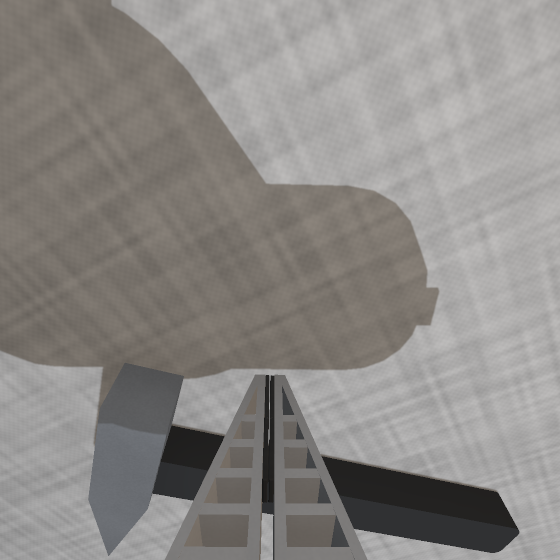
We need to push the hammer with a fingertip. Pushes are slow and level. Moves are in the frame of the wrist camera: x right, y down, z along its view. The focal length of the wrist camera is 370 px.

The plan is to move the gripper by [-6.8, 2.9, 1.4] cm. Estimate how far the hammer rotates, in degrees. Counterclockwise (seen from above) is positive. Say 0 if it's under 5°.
43

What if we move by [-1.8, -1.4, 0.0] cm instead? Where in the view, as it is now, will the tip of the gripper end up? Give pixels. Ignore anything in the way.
[213, 341]

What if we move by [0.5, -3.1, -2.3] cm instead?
[287, 293]
